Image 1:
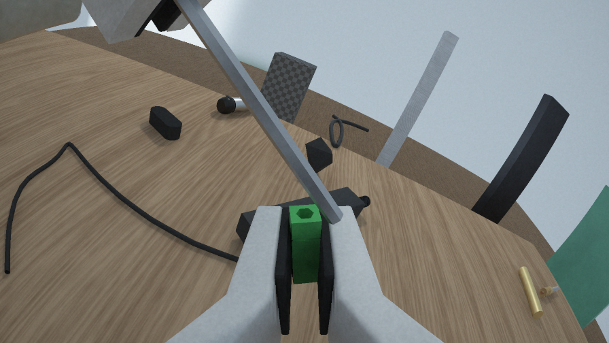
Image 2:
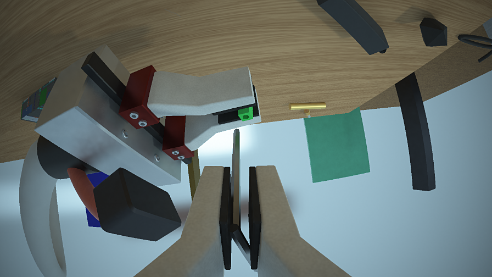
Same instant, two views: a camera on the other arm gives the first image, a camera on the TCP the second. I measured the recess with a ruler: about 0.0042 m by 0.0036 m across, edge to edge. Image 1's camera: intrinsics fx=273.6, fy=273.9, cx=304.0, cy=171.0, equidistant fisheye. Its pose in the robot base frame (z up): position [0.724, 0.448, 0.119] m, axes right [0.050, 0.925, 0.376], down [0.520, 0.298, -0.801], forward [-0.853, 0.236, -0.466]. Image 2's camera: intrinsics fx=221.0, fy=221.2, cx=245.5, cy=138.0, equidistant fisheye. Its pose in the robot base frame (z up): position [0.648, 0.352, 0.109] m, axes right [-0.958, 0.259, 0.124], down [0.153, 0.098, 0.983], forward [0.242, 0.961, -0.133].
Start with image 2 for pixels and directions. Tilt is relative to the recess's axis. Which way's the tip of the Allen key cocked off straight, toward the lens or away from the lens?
Away
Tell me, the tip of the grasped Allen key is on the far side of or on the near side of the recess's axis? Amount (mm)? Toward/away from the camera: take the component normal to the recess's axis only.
8 mm to the far side
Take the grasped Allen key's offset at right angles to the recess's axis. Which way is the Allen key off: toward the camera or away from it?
Away from the camera, 8 mm.
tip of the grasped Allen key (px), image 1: [336, 219]
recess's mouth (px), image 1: [305, 213]
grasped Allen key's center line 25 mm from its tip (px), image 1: [264, 115]
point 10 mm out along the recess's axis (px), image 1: [305, 177]
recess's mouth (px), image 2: [245, 117]
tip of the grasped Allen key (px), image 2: [236, 131]
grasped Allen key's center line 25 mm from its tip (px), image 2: [236, 153]
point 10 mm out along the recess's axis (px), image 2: [246, 133]
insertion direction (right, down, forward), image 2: [-0.02, -0.88, 0.48]
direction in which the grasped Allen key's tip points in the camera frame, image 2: [-0.03, -0.45, 0.89]
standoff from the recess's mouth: 4 mm
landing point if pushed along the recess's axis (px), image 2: [236, 124]
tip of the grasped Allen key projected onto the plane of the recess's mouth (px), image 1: [334, 233]
